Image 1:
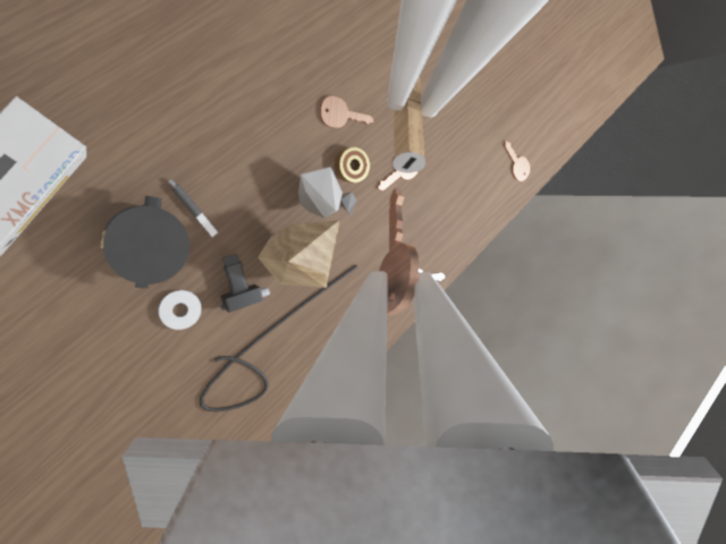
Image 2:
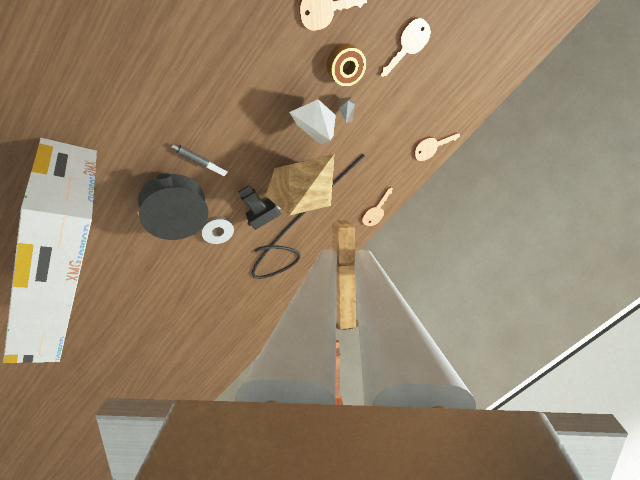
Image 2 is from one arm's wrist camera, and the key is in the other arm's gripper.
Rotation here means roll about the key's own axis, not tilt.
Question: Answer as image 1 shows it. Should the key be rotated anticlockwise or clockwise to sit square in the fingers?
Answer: anticlockwise
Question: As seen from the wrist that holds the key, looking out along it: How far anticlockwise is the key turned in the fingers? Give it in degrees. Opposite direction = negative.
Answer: -28
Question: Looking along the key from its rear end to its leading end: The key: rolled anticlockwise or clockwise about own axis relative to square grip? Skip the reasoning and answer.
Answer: clockwise
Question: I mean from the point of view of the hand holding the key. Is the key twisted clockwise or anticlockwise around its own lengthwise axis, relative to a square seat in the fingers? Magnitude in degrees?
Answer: 28° clockwise
